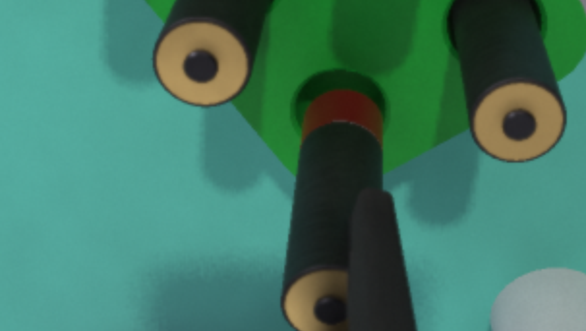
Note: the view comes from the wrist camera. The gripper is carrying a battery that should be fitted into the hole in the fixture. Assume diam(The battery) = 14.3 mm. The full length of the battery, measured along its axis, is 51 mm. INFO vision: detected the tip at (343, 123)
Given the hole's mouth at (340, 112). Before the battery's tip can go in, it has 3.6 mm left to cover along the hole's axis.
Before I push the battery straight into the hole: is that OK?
Yes. It's lined up and straight, so guide it straight in.
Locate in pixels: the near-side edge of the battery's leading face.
(345, 88)
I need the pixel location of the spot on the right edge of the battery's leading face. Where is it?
(382, 126)
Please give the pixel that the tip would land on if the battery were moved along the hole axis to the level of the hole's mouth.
(343, 113)
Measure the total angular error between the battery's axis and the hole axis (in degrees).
0.1°
